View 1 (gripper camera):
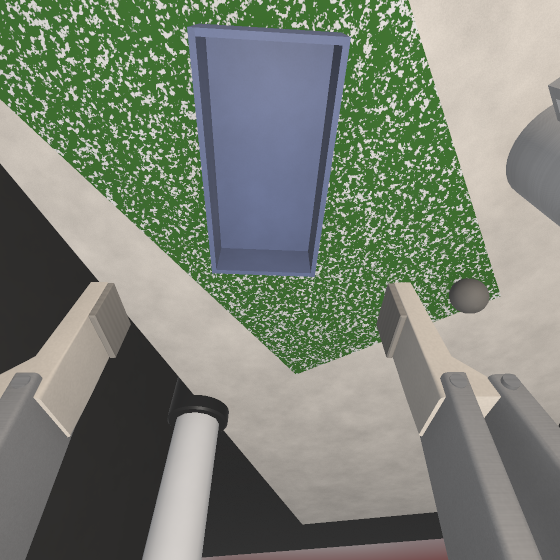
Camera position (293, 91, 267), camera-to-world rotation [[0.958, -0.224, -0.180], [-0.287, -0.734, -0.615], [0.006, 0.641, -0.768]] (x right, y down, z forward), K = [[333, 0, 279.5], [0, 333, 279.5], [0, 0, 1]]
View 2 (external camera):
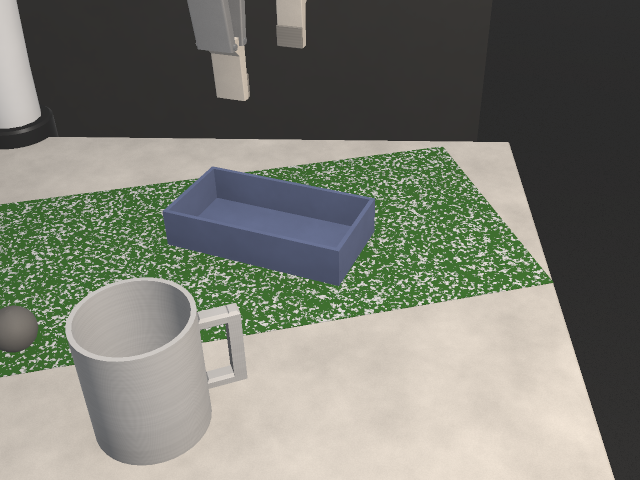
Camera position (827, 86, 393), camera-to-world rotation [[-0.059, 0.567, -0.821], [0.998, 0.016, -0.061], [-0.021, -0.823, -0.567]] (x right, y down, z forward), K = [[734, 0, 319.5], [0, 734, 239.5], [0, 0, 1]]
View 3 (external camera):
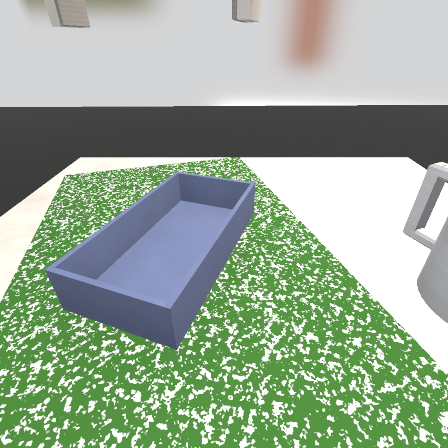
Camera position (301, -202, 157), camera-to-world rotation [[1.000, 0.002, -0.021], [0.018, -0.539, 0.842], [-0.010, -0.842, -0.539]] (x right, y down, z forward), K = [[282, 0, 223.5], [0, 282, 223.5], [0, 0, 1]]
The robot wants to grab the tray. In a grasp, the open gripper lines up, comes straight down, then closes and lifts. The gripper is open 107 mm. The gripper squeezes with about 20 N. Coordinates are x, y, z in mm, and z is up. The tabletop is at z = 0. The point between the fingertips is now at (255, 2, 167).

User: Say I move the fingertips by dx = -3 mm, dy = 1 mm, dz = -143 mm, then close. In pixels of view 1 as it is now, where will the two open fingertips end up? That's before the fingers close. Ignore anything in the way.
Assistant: (187, 170) and (331, 170)

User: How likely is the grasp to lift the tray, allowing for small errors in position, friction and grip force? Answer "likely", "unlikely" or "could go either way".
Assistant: could go either way
